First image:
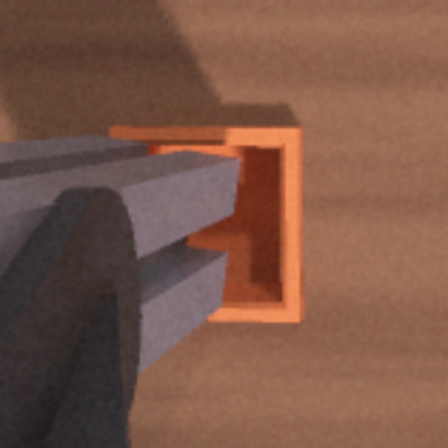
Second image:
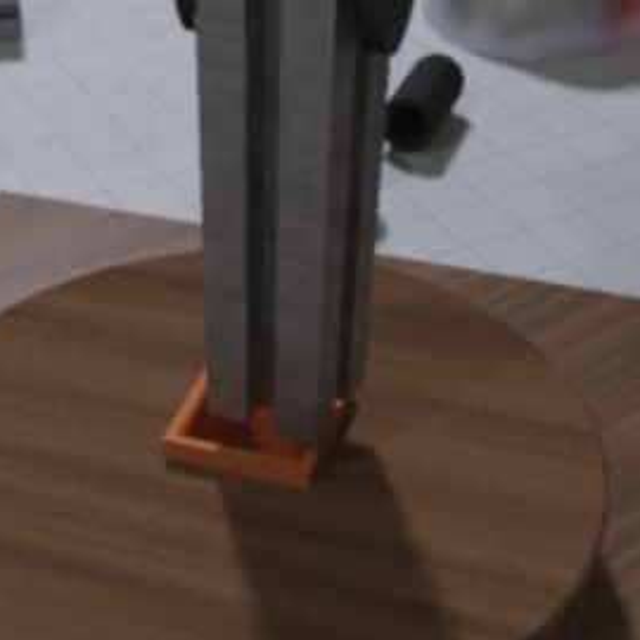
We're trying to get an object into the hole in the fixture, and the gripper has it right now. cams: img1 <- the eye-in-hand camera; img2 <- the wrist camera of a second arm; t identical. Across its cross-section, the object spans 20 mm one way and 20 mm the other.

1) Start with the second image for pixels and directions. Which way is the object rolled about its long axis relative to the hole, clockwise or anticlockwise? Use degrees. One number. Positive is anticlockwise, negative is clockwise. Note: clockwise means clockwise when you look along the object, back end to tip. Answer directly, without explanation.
-8
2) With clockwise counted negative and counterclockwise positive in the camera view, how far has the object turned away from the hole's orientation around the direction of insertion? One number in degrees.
-8°
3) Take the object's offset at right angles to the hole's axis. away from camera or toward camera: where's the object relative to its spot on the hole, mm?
toward camera, 2 mm
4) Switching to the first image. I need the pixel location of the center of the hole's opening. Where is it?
[202, 224]
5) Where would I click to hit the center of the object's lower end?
[157, 221]
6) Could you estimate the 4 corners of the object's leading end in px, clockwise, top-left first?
[96, 134], [240, 158], [221, 307], [78, 281]
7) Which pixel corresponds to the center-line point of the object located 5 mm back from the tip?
[148, 224]
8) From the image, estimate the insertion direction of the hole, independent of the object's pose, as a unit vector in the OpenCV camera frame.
[0.00, 0.03, 1.00]
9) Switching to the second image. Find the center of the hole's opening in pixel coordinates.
[260, 408]
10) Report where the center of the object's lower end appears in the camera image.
[287, 394]
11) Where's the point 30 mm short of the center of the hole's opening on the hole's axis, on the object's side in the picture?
[261, 259]
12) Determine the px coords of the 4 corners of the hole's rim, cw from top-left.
[223, 361], [336, 384], [300, 459], [181, 433]
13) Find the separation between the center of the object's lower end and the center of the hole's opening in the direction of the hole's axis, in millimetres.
5
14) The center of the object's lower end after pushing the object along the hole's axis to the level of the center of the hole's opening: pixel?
[286, 417]
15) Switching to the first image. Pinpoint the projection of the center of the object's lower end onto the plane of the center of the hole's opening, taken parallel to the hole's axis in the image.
[166, 217]
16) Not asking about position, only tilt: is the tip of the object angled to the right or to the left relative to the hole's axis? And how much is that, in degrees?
0°
